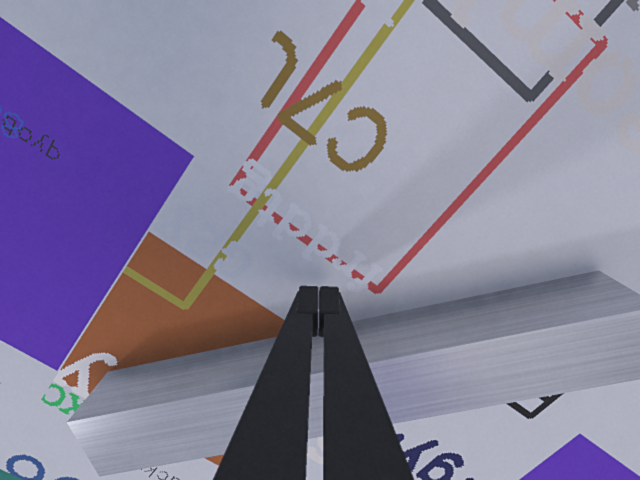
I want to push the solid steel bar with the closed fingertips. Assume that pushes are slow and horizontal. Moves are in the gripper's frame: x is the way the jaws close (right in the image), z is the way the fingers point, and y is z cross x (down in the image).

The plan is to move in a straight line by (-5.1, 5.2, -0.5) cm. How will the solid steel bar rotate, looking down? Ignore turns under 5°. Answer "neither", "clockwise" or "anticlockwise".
anticlockwise
